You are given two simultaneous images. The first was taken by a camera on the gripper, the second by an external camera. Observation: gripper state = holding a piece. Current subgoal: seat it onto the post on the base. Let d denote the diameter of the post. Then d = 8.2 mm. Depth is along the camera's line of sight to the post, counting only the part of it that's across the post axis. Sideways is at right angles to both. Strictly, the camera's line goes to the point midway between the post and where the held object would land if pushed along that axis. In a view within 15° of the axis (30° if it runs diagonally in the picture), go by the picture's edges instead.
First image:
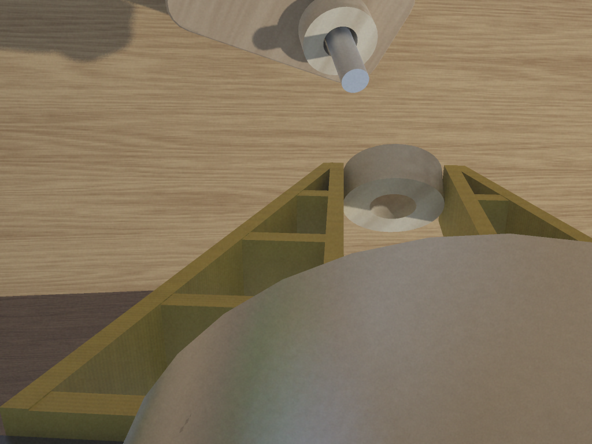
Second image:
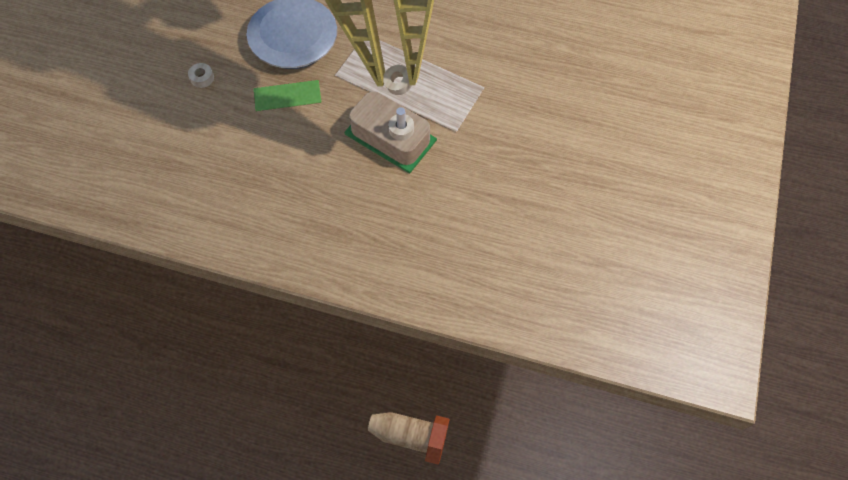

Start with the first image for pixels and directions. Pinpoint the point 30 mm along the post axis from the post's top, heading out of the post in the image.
(380, 147)
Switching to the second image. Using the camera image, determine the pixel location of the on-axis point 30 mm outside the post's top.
(399, 91)
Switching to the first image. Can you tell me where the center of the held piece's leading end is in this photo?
(391, 173)
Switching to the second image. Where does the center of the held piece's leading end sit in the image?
(399, 82)
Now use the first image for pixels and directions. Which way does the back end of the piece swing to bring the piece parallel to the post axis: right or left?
right
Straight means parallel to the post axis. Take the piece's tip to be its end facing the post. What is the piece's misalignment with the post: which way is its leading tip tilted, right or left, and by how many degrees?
Right, 15.6 degrees
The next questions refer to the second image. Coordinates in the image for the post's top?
(400, 111)
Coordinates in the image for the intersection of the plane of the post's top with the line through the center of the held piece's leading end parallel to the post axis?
(400, 110)
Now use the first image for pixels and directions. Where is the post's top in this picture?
(355, 81)
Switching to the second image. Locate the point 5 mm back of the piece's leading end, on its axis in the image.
(398, 79)
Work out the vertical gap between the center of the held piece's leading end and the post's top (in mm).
41.0 mm
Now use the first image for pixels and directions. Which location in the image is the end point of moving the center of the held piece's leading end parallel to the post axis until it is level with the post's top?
(355, 78)
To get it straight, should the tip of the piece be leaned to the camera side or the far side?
Lean it 7.1° to the far side.
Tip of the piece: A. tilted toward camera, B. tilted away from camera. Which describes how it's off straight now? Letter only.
A
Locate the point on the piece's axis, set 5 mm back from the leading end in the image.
(392, 190)
